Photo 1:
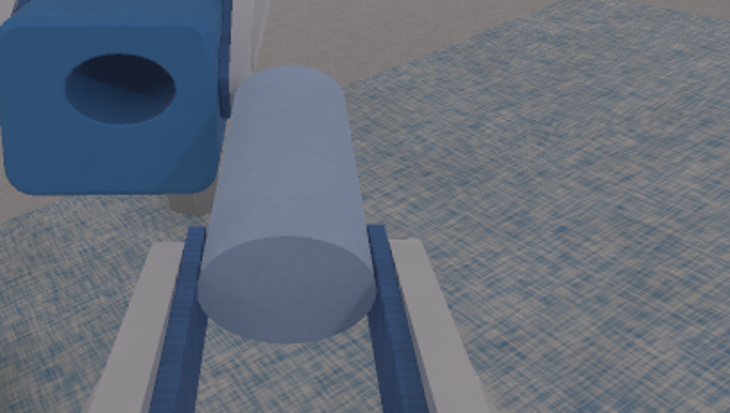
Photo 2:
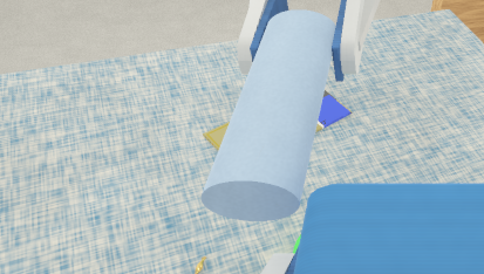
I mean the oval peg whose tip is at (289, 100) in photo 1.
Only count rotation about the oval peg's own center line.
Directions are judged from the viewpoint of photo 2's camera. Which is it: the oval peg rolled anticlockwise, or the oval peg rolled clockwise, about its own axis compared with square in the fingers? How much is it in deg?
0 degrees
